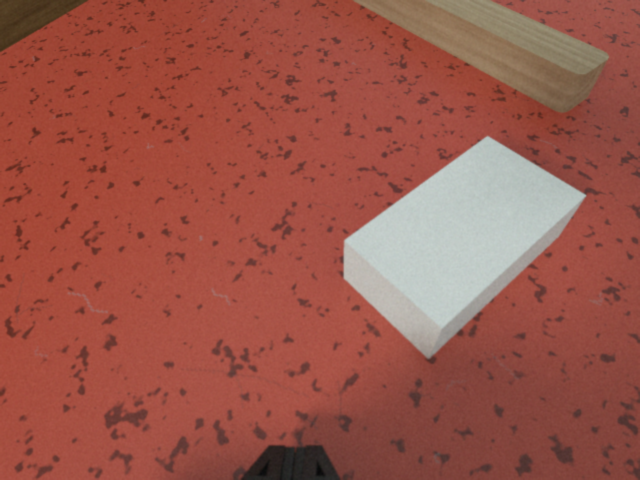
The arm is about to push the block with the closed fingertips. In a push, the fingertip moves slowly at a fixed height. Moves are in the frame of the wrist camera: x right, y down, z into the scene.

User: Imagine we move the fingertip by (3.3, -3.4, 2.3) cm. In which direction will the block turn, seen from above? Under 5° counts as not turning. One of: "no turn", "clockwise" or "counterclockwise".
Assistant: no turn

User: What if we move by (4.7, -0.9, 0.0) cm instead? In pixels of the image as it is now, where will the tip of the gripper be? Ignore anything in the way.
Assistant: (499, 427)

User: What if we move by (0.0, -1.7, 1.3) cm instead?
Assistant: (299, 374)
